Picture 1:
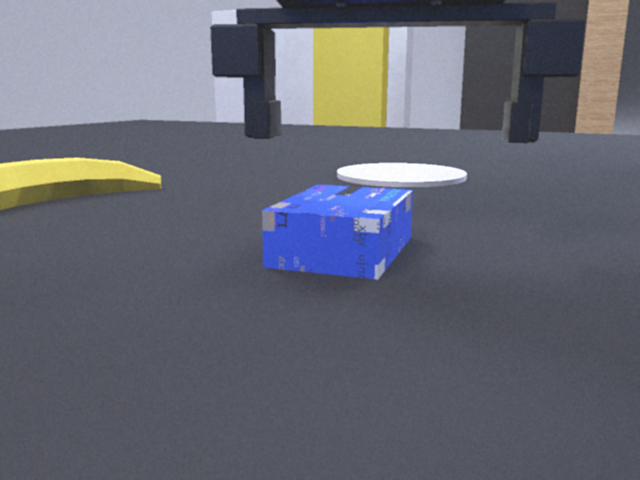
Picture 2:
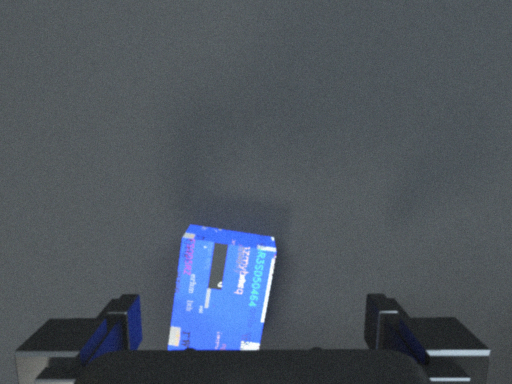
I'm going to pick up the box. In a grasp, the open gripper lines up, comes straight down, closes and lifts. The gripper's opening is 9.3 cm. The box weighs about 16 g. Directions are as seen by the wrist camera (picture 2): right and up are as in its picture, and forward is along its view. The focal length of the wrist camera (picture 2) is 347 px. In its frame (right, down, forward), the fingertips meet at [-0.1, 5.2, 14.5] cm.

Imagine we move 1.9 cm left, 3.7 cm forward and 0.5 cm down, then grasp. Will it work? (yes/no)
yes

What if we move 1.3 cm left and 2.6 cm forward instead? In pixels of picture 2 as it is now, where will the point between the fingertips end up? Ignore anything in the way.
[226, 298]

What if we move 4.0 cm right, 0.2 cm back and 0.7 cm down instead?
[349, 335]

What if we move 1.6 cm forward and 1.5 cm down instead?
[253, 337]
